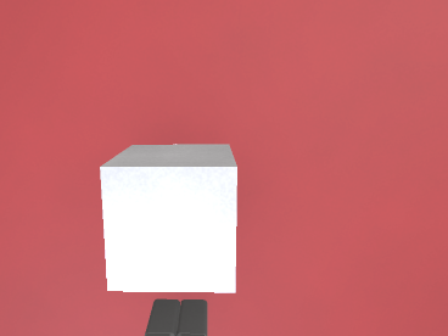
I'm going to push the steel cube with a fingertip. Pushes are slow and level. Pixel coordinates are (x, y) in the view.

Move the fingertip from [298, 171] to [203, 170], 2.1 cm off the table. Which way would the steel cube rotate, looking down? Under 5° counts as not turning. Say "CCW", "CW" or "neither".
CCW
